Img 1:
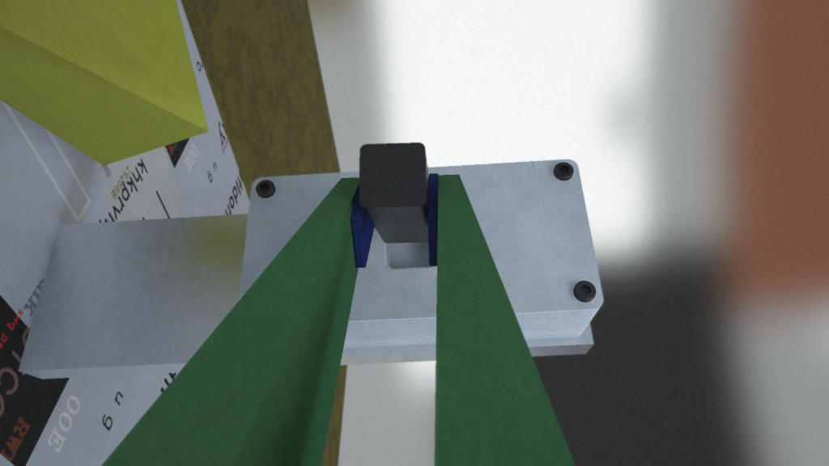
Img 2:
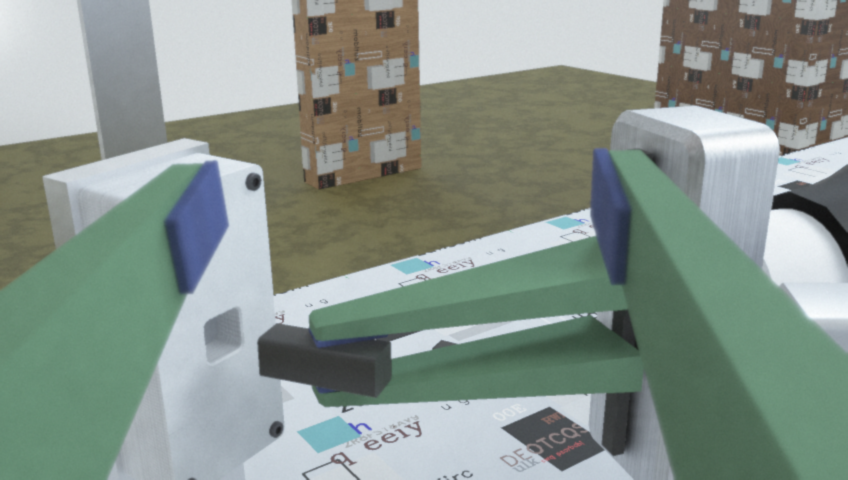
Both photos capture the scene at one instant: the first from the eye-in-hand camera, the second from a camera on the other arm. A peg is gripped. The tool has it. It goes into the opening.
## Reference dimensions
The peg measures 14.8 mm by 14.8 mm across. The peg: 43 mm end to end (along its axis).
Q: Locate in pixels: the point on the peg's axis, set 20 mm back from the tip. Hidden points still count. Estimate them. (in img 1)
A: (401, 201)

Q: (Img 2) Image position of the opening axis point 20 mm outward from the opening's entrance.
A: (264, 350)

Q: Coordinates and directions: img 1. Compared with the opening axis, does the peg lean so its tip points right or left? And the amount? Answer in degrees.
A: Right, 2 degrees

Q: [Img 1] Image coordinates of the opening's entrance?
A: (411, 243)

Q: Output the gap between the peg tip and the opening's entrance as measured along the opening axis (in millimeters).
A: 20 mm

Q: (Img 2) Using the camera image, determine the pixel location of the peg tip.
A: (269, 349)

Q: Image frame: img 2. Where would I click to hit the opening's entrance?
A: (224, 335)

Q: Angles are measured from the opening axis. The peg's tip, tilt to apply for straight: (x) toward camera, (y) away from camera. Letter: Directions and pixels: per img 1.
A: x

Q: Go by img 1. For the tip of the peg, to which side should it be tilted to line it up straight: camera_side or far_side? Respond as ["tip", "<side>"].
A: ["tip", "camera_side"]

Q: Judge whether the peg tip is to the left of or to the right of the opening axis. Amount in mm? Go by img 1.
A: 0 mm

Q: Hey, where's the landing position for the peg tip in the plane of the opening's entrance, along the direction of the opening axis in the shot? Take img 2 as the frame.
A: (227, 334)

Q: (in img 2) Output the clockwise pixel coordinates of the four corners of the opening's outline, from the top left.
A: (203, 323), (239, 306), (243, 347), (209, 366)

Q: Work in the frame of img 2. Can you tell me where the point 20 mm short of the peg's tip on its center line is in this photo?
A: (320, 358)

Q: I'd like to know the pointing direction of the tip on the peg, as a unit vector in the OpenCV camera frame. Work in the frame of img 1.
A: [0.06, 0.20, 0.98]

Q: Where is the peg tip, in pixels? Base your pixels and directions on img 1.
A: (407, 218)

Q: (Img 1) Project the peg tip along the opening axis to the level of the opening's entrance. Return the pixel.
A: (411, 247)

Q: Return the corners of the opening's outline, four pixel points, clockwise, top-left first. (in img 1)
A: (386, 221), (436, 219), (438, 265), (386, 268)

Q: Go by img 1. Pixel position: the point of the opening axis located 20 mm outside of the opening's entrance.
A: (407, 214)
